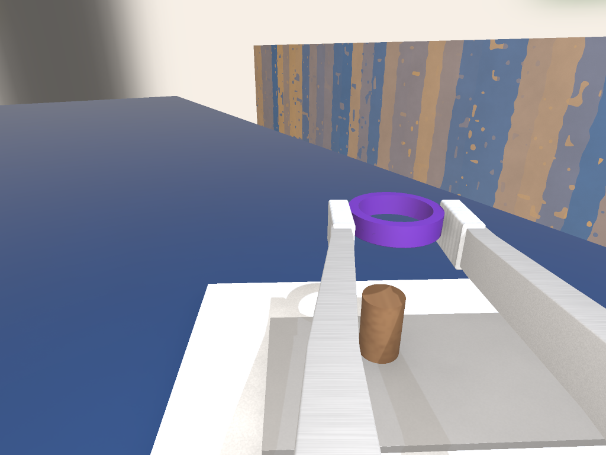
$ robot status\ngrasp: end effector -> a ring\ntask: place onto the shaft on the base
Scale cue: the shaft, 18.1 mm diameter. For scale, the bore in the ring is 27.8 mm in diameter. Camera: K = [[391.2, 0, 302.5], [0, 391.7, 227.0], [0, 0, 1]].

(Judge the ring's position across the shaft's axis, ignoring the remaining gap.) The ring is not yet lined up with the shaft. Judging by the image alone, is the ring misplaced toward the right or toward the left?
Toward the right

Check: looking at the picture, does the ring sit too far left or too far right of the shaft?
Too far right

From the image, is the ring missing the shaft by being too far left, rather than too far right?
No
